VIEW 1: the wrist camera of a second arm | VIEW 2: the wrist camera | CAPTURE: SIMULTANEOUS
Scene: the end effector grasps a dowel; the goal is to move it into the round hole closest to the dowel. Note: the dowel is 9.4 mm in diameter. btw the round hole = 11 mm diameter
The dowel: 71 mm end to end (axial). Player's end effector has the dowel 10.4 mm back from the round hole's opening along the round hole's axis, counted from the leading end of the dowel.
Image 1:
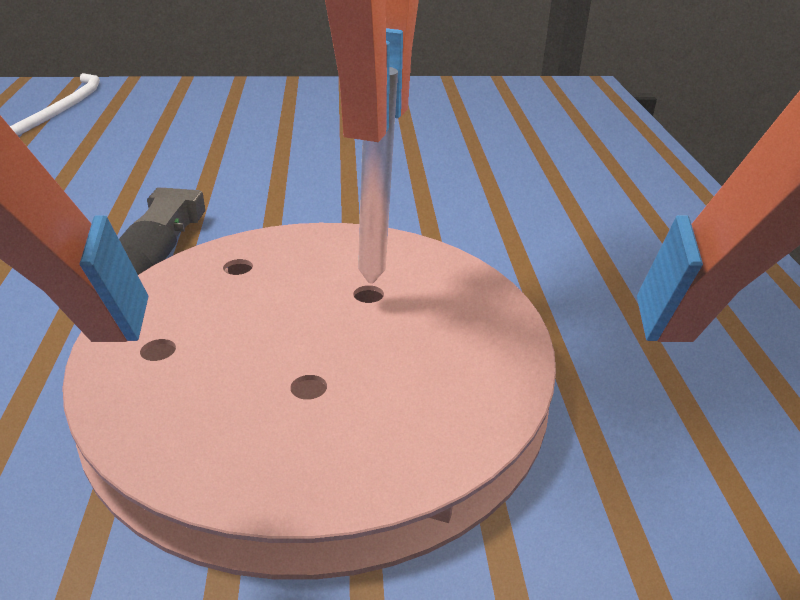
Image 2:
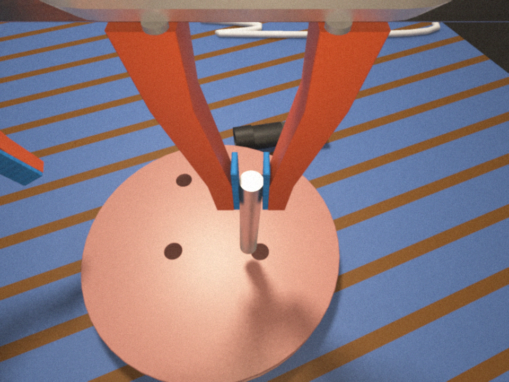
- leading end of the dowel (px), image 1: [371, 281]
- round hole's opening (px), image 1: [368, 294]
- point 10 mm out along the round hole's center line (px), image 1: [368, 270]
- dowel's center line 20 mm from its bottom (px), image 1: [373, 229]
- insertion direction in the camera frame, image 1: [-0.02, 0.82, 0.58]
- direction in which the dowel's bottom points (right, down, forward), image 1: [-0.06, 0.83, 0.56]
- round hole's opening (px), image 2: [259, 251]
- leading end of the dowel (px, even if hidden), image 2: [248, 249]
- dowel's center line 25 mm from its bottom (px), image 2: [248, 231]
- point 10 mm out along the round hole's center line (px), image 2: [260, 244]
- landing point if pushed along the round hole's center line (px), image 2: [248, 257]
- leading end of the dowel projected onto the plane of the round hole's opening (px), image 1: [371, 306]

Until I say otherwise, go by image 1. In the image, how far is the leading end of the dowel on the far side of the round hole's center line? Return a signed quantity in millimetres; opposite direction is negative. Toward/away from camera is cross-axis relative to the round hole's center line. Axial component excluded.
-7.7

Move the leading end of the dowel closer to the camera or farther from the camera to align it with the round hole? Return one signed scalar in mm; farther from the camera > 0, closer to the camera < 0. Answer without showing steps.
7.7

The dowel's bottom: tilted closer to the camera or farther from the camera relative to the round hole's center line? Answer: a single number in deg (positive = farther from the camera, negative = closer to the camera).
-1

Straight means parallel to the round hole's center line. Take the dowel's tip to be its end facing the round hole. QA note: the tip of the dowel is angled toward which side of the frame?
Left

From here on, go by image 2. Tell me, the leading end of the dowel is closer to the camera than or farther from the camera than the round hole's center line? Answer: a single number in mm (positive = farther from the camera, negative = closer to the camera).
-3.4

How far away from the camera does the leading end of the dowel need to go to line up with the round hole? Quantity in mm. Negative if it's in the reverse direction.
3.4

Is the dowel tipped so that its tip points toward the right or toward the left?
Its tip points toward the left.

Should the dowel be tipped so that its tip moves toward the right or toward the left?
Its tip should move toward the right.
